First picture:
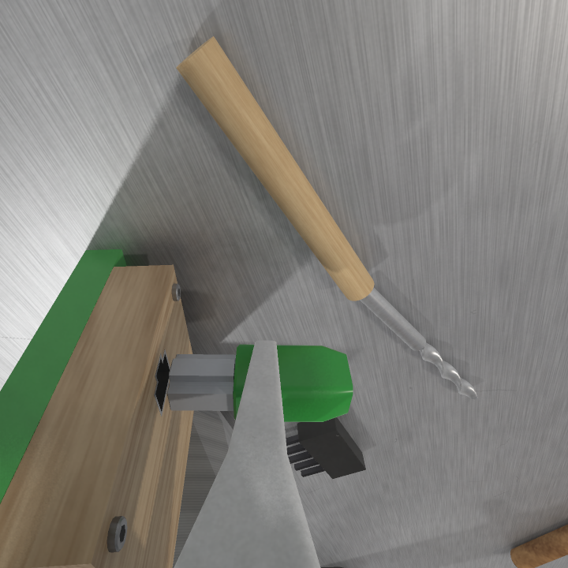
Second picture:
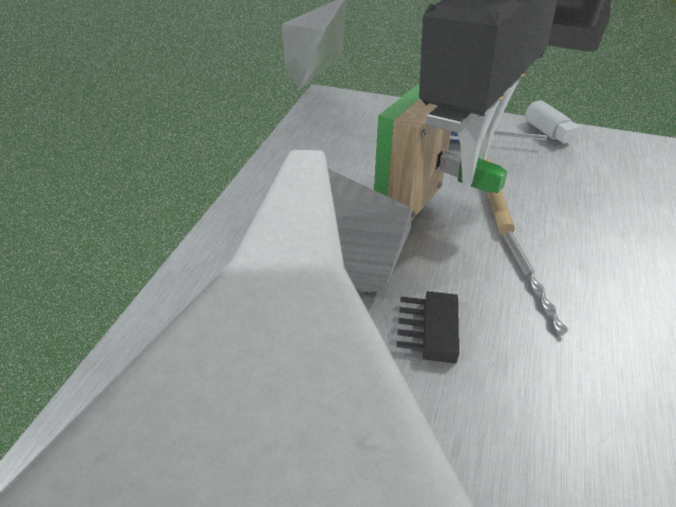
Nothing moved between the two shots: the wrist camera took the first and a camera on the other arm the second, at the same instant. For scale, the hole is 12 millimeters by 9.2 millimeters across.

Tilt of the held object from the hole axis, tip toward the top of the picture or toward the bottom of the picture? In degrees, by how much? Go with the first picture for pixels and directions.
up, 3.2°

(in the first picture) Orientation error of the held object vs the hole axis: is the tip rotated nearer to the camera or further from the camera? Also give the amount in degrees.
nearer, 1.5°

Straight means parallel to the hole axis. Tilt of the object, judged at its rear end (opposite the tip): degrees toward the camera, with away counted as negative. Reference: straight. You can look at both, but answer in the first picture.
-1.5°
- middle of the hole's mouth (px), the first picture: (163,381)
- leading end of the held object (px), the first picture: (173,381)
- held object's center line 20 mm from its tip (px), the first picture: (256,382)
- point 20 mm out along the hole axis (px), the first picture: (246,377)
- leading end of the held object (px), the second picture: (442,160)
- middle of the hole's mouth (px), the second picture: (439,159)
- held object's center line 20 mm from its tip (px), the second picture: (470,170)
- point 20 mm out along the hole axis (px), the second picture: (467,169)
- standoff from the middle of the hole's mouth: 2.4 mm
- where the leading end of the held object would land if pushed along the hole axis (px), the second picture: (439,159)
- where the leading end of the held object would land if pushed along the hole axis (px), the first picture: (163,382)
